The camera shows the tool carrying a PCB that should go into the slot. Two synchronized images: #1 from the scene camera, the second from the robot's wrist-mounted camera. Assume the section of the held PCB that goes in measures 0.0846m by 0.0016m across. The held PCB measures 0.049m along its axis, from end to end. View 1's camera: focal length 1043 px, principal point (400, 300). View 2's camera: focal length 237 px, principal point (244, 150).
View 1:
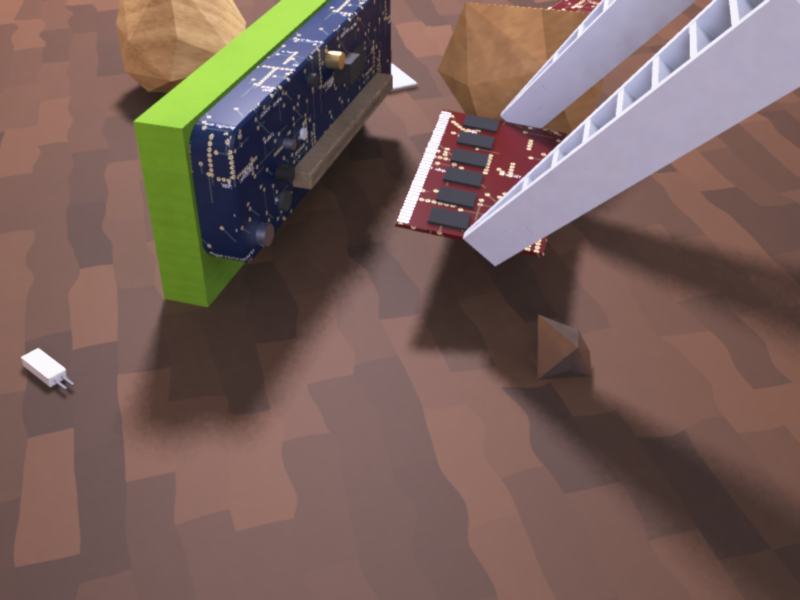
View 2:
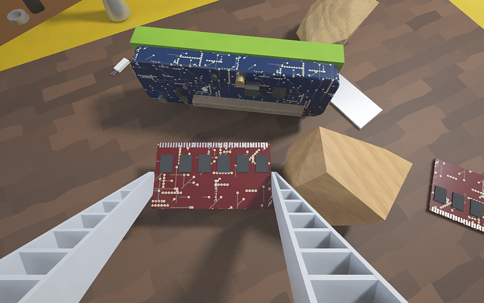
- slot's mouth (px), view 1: (355, 127)
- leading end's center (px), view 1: (420, 162)
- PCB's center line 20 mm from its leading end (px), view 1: (475, 173)
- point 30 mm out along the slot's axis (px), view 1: (431, 137)
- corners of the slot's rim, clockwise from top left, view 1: (390, 81), (391, 87), (314, 180), (314, 174)
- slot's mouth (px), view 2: (247, 109)
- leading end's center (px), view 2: (214, 142)
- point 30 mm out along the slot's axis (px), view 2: (243, 142)
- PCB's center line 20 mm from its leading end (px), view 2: (213, 168)
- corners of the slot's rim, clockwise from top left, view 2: (196, 103), (298, 113), (298, 115), (196, 105)
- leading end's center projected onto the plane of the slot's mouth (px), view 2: (220, 106)
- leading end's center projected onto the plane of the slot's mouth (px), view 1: (334, 150)
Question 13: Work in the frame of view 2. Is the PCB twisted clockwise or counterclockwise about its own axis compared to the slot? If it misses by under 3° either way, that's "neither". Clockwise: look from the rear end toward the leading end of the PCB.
neither
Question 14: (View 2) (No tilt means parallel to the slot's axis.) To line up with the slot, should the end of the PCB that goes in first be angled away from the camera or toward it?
away
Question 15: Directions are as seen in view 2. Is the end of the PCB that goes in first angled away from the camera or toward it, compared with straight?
toward
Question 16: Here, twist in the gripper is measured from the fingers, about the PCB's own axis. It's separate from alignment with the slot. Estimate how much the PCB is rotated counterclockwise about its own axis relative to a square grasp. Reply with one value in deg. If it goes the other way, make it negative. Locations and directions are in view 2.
0
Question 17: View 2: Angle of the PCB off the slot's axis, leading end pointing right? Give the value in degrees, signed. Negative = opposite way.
-7
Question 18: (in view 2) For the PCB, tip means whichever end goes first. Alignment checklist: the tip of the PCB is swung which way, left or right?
left
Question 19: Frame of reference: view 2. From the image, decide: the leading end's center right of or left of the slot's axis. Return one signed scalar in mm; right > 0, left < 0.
-21.6
